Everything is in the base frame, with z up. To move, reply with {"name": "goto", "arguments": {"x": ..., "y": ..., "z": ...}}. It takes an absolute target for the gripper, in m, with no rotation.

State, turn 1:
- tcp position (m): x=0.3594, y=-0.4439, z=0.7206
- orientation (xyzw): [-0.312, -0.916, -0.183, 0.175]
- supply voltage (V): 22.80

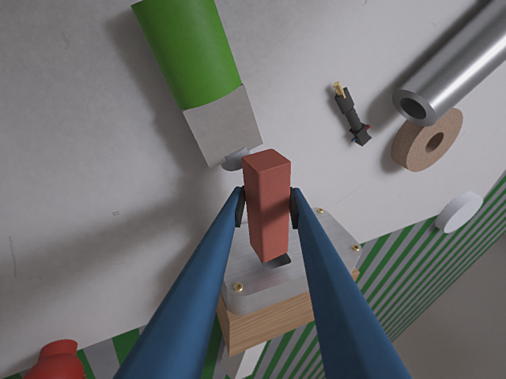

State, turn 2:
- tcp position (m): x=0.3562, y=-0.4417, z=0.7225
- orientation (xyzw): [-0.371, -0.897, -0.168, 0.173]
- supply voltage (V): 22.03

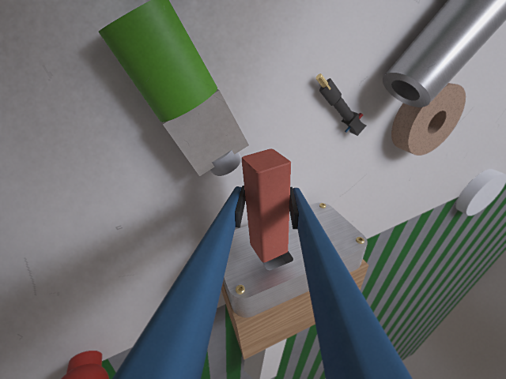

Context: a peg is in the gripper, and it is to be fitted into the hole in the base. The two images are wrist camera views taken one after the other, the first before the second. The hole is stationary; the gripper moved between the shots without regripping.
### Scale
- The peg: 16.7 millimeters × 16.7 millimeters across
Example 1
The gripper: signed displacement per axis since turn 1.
x=-0.0032, y=0.0022, z=0.0019
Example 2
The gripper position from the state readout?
x=0.3562, y=-0.4417, z=0.7225
